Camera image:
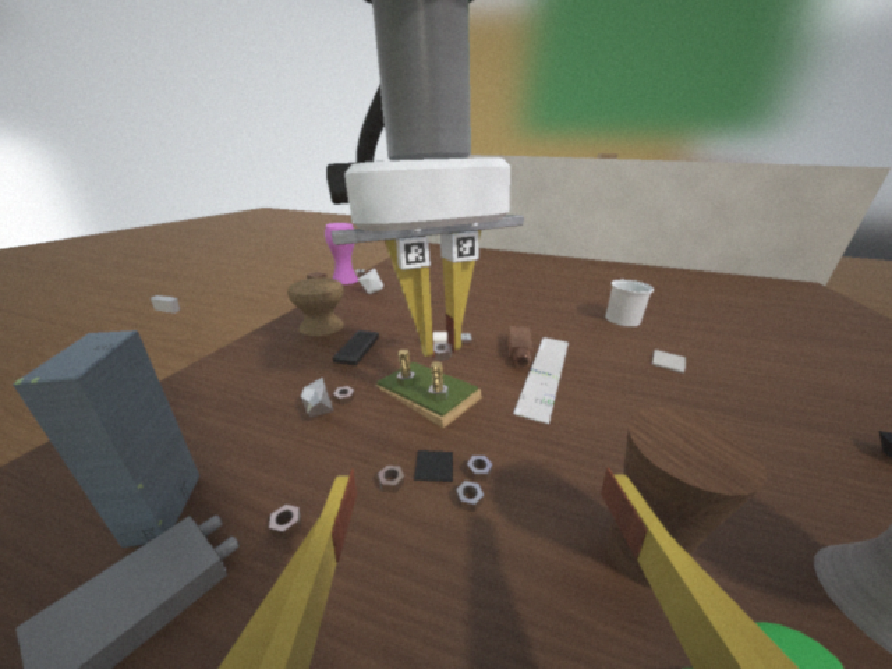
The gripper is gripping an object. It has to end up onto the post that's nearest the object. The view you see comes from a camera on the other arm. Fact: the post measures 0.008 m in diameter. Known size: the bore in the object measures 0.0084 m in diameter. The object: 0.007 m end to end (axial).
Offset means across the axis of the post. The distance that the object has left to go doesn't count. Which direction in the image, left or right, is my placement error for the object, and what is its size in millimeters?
Right, 4.2 mm
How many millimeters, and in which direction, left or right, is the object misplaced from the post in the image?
4.2 mm, right
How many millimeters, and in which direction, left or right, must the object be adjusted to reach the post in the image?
4.2 mm, left
